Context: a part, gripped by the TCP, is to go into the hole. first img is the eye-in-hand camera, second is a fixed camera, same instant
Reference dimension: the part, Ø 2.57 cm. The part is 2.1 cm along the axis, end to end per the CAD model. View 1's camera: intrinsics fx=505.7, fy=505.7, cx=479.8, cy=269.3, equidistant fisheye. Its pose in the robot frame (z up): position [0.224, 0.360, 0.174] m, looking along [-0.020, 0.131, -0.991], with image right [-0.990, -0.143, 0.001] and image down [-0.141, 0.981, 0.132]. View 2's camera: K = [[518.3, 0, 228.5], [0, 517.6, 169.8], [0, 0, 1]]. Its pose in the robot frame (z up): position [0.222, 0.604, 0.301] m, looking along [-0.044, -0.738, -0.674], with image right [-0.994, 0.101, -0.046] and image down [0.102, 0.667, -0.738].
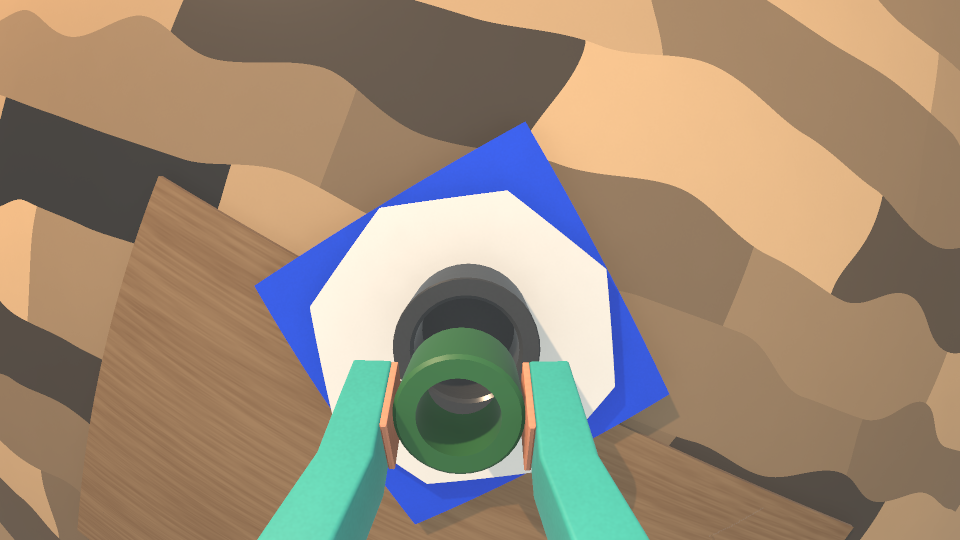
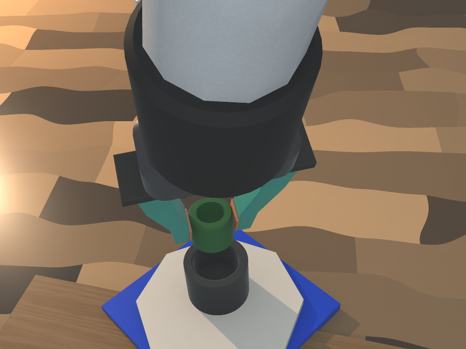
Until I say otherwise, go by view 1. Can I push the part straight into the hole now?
Yes. It's lined up and straight, so guide it straight in.
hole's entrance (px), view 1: (466, 351)
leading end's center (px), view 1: (462, 381)
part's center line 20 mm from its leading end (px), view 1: (458, 417)
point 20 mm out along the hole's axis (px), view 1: (464, 375)
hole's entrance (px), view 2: (215, 259)
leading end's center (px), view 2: (212, 235)
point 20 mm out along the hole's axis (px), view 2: (213, 239)
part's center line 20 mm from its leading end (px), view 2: (210, 213)
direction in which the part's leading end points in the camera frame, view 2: [0.05, 0.74, 0.67]
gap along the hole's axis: 0.023 m
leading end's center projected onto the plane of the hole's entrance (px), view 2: (215, 260)
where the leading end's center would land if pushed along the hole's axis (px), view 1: (465, 352)
